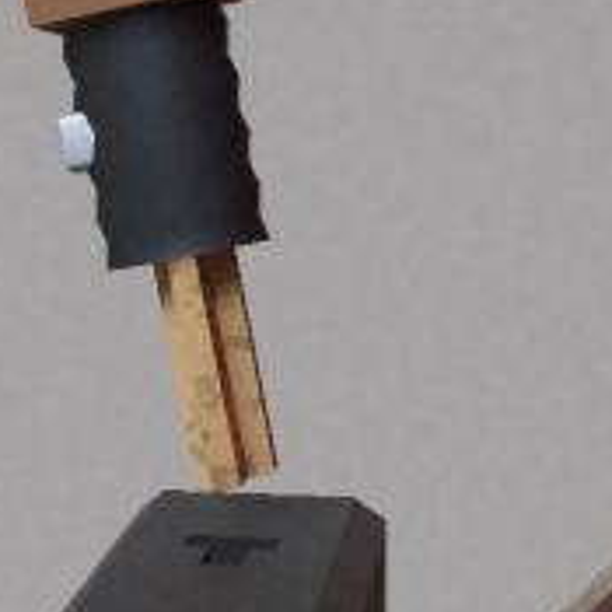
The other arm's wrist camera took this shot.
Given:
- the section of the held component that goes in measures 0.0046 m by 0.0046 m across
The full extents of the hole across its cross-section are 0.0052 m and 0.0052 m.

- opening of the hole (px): (227, 550)
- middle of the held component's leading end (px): (233, 482)
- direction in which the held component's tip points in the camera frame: [0.19, 0.98, 0.10]
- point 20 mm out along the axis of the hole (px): (226, 184)
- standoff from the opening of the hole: 2.9 mm
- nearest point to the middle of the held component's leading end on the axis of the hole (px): (227, 499)
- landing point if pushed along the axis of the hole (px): (233, 531)
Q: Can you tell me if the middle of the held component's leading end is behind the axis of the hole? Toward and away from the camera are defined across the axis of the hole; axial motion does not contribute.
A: yes
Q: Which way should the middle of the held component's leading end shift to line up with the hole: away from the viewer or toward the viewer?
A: toward
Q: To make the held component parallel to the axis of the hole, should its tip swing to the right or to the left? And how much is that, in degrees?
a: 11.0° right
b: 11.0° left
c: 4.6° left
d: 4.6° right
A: b
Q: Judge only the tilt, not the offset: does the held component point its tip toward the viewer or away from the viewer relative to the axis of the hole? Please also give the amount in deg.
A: 6.5° toward
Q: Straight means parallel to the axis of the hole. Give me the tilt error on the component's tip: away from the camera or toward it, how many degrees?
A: Toward the camera, 6.5°
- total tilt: 12.7°
